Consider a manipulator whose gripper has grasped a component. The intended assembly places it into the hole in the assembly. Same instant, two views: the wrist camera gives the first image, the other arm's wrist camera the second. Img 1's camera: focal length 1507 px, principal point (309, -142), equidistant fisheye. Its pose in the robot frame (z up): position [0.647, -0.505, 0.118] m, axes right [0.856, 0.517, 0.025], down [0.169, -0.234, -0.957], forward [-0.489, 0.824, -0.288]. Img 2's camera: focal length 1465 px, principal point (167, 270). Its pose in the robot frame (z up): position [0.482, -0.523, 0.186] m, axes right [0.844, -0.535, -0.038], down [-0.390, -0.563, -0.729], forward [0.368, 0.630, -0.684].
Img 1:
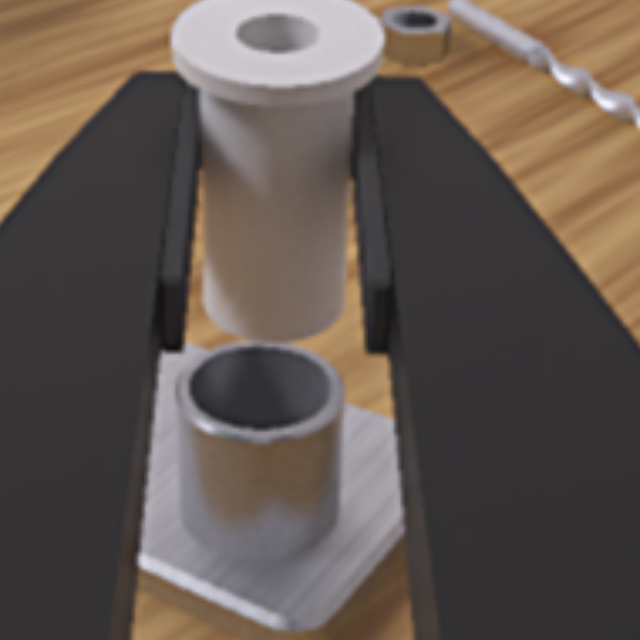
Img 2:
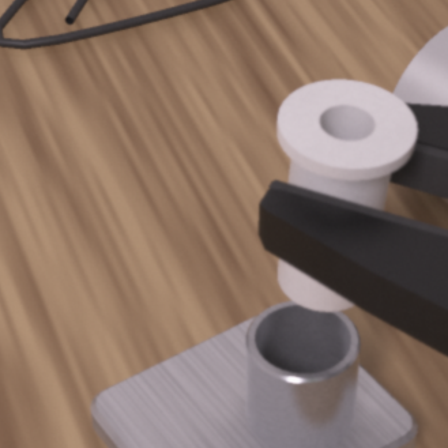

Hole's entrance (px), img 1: (260, 386)
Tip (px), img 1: (274, 299)
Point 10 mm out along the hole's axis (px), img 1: (261, 308)
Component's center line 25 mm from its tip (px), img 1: (277, 79)
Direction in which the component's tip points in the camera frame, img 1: [-0.02, 0.93, 0.36]
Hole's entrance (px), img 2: (302, 338)
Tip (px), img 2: (323, 277)
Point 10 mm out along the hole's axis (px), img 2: (304, 292)
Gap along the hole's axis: 12.8 mm
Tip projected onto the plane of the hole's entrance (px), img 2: (320, 337)
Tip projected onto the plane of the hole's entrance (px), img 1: (272, 401)
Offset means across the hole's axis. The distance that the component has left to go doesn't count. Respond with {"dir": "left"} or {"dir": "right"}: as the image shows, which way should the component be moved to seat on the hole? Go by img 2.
{"dir": "left"}
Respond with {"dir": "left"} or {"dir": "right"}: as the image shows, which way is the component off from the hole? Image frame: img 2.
{"dir": "right"}
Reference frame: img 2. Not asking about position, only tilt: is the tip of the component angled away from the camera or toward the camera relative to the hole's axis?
Away
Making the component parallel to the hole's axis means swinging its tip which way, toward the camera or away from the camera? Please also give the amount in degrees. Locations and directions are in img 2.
Toward, 1.8°
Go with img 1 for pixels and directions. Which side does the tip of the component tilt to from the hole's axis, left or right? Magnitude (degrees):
Right, 0.3°
